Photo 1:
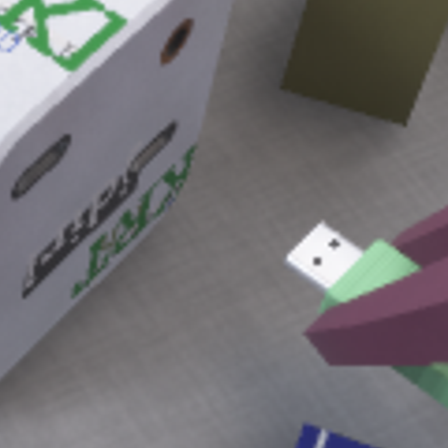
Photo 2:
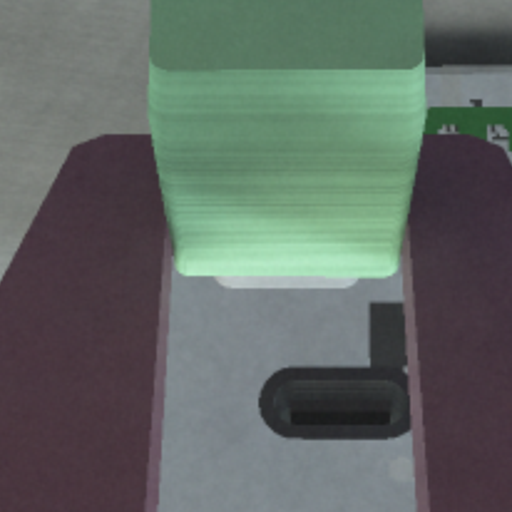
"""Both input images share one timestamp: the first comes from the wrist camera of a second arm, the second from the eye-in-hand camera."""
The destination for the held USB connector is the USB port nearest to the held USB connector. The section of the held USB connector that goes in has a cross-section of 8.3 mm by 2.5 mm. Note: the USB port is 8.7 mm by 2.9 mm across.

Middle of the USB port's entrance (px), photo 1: (152, 149)
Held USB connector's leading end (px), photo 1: (302, 243)
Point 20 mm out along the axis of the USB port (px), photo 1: (281, 236)
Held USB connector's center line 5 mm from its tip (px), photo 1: (334, 266)
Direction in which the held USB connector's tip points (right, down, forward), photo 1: [-0.72, -0.57, 0.40]
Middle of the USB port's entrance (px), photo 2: (340, 402)
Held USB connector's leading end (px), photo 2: (286, 267)
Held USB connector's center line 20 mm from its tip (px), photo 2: (286, 139)
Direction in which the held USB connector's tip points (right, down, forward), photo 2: [0.04, 0.38, 0.92]
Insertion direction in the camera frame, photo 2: [0.08, 0.38, 0.92]
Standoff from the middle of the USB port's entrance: 21.9 mm
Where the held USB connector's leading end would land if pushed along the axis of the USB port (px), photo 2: (298, 364)
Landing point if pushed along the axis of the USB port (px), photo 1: (162, 149)

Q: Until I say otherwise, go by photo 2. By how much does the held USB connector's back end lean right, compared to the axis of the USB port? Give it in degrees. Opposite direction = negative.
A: 2

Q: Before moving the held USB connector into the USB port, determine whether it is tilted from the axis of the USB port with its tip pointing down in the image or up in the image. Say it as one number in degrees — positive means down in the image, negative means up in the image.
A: 0

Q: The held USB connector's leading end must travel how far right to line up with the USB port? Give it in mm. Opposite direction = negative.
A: 2.7

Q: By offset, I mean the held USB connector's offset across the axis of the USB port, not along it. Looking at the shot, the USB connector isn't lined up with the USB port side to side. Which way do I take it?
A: Right

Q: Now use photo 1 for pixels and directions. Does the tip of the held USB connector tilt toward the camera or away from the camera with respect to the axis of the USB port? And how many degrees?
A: 1° away
